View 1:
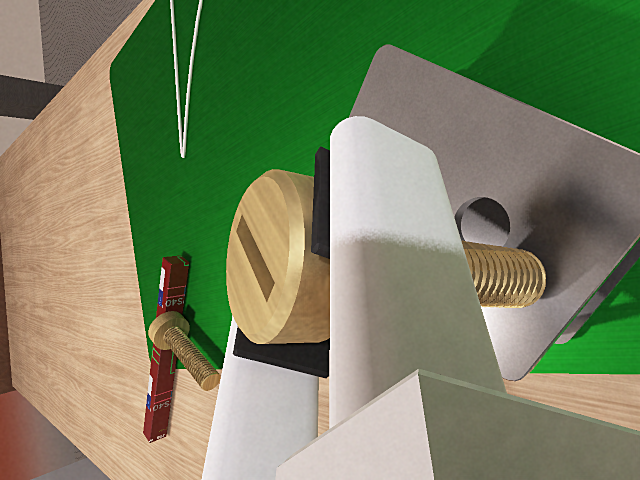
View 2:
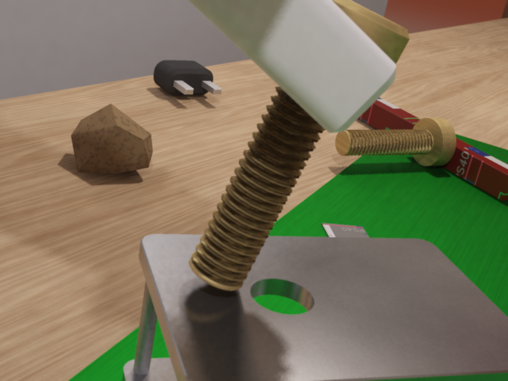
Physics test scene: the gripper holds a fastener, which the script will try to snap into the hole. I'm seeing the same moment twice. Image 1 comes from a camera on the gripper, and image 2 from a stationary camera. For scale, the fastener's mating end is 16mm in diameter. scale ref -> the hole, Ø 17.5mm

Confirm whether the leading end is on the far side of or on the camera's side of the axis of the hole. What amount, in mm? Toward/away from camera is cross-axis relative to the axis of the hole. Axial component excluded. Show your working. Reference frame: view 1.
View 1: leading end at (519, 278), hole at (480, 226)
View 2: leading end at (214, 274), hole at (282, 295)
Let g be the gap along the axis, d the offset away from view 1's camera, and s the offset downward in view 1
s ≈ 16.6 mm
In view 1 it looks -8.8 mm out along the axis: 0.41 g + 0.9 d - 0.14 s = -8.8
In view 2 it looks 1.4 mm out along the axis: 0.86 g + 0.48 d + 0.15 s = 1.4
Solving: g = 3.7 mm, d = -8.9 mm
Final answer: camera's side, 8.9 mm
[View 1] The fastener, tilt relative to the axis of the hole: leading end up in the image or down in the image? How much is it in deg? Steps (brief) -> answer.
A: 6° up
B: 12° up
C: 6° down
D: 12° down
Leading end at (519, 278)
50 mm back along its center line: (375, 265)
If it were straight, that would be at (420, 312)
The difference has a component of 53.7 px up in the image
At about 5.14 px/mm, that's 53.7 / 5.14 = 10.4 mm
Its tail end leans asin(10.4 / 50) = 12° that way, so its leading end points down in the image
Final answer: D
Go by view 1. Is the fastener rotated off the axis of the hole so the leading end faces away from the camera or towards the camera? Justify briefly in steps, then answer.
Leading end at (519, 278)
50 mm back along its center line: (375, 265)
If it were straight, that would be at (420, 312)
The difference has a component of 40.5 px away from the camera
At about 4.15 px/mm, that's 40.5 / 4.15 = 9.8 mm
Its tail end leans asin(9.8 / 50) = 11° that way, so its leading end points towards the camera
Final answer: towards
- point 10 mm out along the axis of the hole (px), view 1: (464, 227)
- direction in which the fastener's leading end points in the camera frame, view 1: [0.84, 0.11, 0.53]
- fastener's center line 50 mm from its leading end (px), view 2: (301, 105)
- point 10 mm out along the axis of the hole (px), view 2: (289, 263)
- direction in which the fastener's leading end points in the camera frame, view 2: [-0.44, 0.85, 0.28]
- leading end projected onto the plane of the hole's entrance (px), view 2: (212, 286)
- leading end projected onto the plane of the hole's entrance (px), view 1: (524, 277)
